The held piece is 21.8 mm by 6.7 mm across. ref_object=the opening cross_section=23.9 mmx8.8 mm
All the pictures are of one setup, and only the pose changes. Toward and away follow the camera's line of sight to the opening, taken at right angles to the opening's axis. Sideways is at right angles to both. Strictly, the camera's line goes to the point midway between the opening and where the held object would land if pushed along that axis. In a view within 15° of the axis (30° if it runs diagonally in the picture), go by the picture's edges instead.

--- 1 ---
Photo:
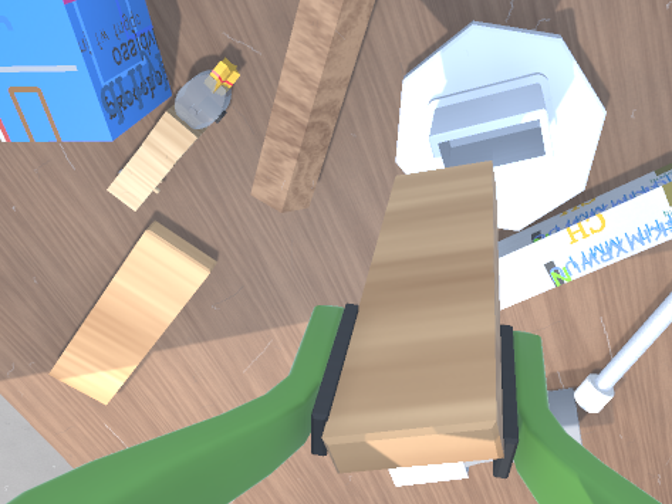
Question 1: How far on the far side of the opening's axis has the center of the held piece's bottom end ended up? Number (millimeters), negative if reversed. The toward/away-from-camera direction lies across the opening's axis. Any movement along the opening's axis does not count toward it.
4.1
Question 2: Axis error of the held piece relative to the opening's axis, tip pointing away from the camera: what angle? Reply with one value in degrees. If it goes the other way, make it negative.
-0.2
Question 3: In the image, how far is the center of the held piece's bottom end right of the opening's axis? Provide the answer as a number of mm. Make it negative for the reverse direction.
-10.0
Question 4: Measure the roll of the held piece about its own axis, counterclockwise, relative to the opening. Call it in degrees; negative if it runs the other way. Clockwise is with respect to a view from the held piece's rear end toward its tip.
-4.0
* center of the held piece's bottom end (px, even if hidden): (446,180)
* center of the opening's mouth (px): (491,149)

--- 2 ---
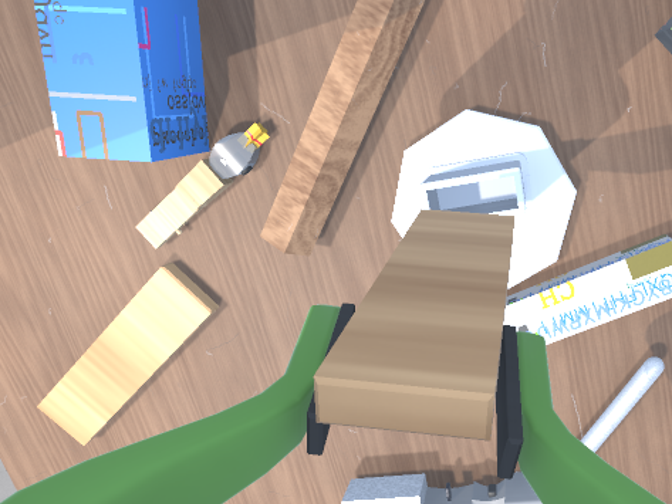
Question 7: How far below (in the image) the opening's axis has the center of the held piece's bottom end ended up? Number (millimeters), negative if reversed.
2.2
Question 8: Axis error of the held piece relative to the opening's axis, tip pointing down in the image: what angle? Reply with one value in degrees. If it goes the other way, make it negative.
-4.9
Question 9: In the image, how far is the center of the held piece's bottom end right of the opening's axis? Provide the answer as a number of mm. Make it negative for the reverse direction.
0.6
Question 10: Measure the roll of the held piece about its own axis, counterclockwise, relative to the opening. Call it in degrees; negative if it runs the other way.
-13.2
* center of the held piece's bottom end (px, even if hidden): (467,225)
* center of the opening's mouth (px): (472,199)

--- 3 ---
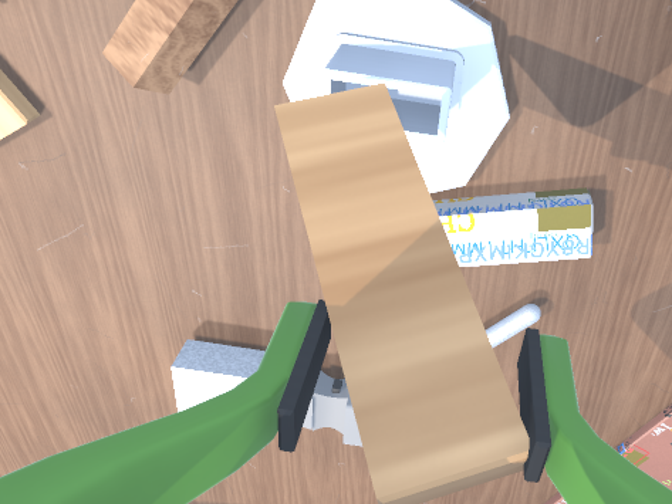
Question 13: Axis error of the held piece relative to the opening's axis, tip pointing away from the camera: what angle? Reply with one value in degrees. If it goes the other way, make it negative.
-8.0
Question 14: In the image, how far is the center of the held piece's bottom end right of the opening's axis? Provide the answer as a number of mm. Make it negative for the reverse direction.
-9.8
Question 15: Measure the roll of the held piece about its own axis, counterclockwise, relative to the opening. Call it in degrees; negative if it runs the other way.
10.6
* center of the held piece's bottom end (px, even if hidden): (332,105)
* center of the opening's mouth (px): (385,108)

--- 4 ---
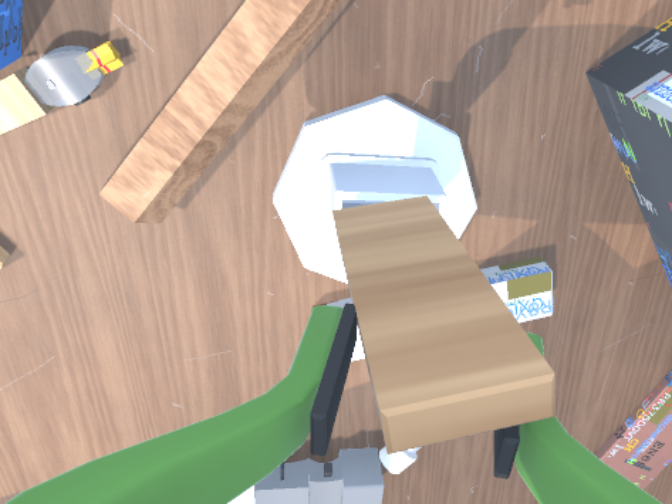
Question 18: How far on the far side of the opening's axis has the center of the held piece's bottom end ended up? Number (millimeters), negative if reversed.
-5.1
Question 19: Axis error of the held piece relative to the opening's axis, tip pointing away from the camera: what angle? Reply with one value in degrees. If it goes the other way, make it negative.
5.8
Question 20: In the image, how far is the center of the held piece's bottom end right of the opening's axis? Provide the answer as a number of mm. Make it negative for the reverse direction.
-1.9
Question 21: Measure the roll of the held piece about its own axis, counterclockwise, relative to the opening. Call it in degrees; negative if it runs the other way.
11.3
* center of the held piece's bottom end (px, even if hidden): (381,215)
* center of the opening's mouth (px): (390,218)
